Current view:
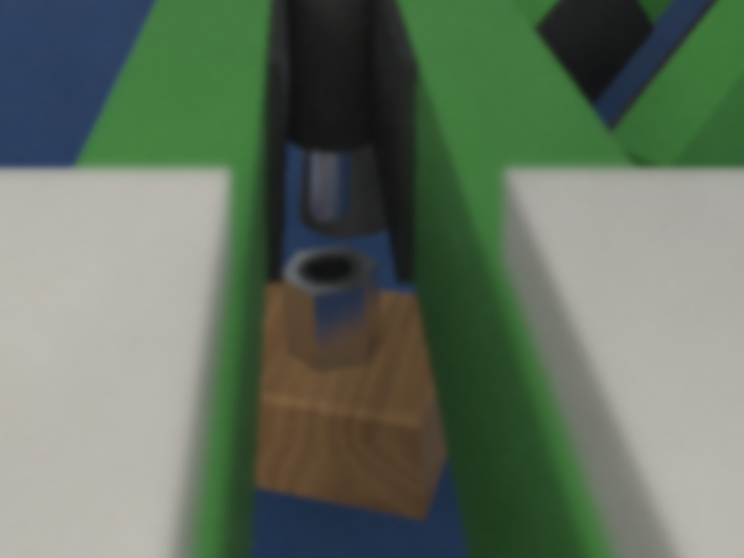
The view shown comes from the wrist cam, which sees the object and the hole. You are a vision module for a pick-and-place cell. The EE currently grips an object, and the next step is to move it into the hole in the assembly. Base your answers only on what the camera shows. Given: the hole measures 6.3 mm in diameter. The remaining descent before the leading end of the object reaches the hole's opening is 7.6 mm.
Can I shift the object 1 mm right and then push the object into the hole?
Not yet. That move goes the wrong way. Swing the object's rear end 4° left, pivoting on its tip. Move the object 1 mm left. Then slide it straight in.
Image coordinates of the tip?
[329, 214]
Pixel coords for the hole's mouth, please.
[329, 268]
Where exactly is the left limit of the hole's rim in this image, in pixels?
[305, 270]
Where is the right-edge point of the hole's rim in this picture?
[352, 267]
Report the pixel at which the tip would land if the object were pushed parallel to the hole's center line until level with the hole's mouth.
[333, 267]
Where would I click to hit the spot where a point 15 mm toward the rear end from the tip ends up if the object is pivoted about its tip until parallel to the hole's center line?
[322, 108]
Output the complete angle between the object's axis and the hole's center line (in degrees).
4
